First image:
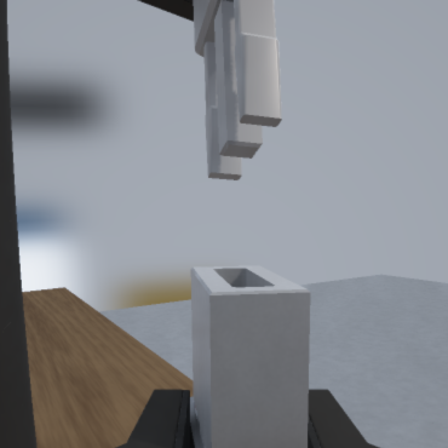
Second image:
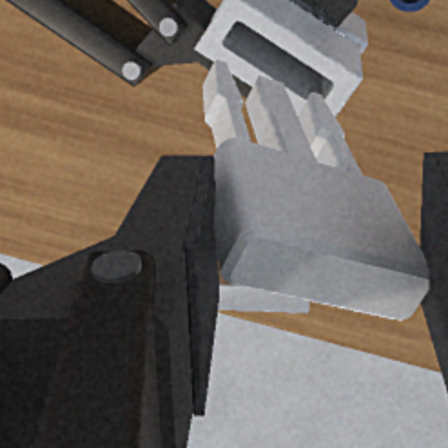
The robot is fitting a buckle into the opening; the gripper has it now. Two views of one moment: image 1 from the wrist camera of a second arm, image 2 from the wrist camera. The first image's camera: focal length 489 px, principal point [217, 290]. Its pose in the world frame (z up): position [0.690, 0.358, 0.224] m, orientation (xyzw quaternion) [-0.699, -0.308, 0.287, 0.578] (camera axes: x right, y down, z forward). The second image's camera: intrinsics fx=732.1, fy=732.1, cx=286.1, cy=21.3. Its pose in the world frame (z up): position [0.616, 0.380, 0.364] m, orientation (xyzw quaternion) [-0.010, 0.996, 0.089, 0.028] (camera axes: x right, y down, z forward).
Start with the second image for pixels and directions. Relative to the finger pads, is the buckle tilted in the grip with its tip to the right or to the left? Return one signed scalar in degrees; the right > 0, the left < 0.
-11.6
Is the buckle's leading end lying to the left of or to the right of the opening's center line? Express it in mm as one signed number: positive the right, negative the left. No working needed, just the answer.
-1.0
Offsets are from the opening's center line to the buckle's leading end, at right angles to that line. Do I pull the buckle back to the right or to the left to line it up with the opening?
right
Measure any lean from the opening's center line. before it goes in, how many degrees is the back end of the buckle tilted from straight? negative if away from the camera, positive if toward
-6.8°
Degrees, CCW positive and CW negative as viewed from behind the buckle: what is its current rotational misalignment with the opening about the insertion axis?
7.7°
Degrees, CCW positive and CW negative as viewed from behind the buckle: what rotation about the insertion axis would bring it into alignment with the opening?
-7.7°
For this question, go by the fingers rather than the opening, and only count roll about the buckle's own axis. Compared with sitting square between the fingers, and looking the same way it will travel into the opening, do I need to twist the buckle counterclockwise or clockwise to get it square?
counterclockwise
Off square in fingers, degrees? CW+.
+26.9°
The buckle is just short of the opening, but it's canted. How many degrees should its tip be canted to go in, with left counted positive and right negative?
-19.7°
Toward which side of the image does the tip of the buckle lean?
Left
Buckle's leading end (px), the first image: [240, 151]
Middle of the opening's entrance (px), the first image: [240, 276]
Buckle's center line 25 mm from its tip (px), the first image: [234, 23]
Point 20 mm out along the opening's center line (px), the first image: [239, 160]
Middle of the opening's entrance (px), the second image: [278, 64]
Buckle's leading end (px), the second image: [263, 91]
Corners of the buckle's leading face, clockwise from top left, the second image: [215, 59], [322, 95], [308, 121], [201, 87]
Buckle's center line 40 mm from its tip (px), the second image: [317, 235]
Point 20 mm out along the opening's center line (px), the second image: [268, 92]
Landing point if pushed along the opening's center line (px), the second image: [274, 61]
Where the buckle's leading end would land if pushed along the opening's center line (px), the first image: [241, 277]
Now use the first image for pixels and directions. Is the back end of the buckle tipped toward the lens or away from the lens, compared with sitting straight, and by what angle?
Away from the lens, 20.6°
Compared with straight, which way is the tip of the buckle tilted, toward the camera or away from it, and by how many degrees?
Toward the camera, 20.6°
